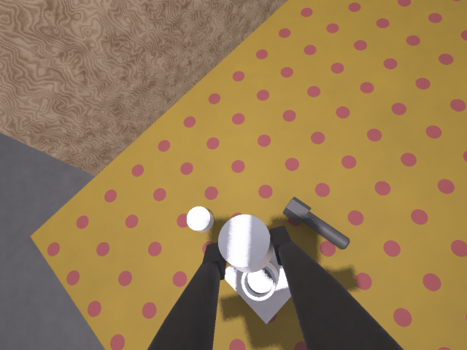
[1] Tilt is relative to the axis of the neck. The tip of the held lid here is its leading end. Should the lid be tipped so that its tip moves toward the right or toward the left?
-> Its tip should move toward the left.
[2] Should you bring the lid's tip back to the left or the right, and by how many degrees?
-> The left, 4°
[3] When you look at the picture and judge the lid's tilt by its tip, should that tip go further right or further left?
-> The tip should go further left.
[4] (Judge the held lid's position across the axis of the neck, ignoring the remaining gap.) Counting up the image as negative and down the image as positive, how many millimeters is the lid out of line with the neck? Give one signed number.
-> -17.1 mm
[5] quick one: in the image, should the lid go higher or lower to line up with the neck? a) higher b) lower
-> b
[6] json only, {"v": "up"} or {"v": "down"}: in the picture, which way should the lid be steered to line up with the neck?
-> {"v": "down"}
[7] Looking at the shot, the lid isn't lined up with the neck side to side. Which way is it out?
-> Left
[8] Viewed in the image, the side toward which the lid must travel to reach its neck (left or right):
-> Right
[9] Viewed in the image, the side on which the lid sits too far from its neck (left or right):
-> Left
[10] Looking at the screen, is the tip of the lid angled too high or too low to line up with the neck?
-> Too low
